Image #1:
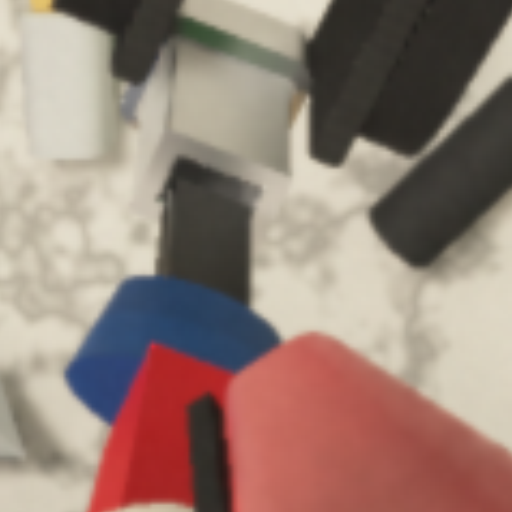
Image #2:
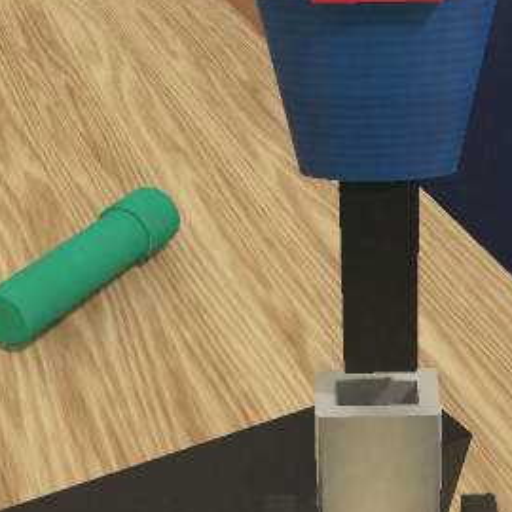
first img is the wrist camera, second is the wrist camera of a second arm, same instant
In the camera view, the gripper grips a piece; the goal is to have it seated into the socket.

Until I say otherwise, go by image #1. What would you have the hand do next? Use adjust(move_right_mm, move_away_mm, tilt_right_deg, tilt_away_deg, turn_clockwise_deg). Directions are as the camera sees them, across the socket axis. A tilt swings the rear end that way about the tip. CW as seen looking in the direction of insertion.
adjust(0.2, 0.1, 0, 0, 0)
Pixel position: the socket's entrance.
(210, 194)
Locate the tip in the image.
(206, 208)
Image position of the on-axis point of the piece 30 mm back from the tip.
(193, 463)
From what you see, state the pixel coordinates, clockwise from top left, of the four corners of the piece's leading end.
(176, 175), (252, 205), (235, 240), (160, 211)
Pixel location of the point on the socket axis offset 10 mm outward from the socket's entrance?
(206, 266)
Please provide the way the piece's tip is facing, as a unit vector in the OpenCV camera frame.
[0.07, -0.37, 0.92]
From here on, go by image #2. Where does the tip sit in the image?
(380, 363)
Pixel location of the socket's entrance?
(377, 391)
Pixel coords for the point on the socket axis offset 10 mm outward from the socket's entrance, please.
(375, 263)
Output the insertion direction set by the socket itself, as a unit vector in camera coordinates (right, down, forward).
[0.02, 0.90, 0.43]
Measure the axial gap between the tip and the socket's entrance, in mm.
2 mm
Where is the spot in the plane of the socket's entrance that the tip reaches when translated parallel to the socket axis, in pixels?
(380, 391)
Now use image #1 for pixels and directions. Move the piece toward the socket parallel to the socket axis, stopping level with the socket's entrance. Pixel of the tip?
(207, 193)
